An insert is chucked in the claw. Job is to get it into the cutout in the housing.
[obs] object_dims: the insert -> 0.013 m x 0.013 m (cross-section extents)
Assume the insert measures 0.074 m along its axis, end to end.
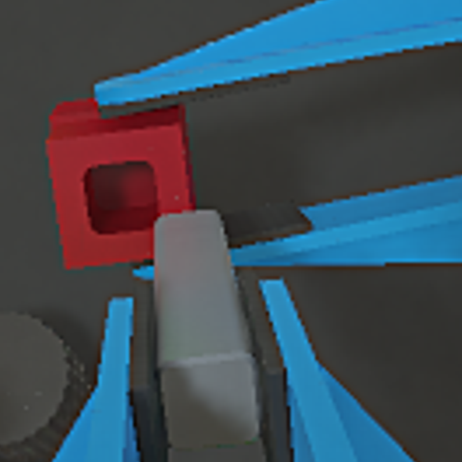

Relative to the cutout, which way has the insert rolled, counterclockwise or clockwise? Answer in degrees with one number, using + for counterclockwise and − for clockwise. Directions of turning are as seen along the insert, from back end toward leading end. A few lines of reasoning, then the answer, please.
Across its leading end, its midline runs from [160, 246] to [219, 239]
Matched to the cutout, that would run from [160, 246] to [219, 239]
So it's rolled about 0°
Answer: 0
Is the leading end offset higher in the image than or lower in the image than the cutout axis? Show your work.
Leading end at [190, 243], cutout at [121, 197]
Gap along the axis ≈ 0.2 mm
Pushed straight in, it lands at [190, 242]
Its miss has a component of 44.7 px down in the image
Scale that way ≈ 4.98 px/mm
Offset = 44.7 / 4.98 = 9.0 mm
Answer: lower
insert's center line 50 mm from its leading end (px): [201, 336]
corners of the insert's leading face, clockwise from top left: [157, 218], [216, 210], [223, 267], [164, 274]
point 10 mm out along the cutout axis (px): [120, 210]
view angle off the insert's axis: 16 degrees
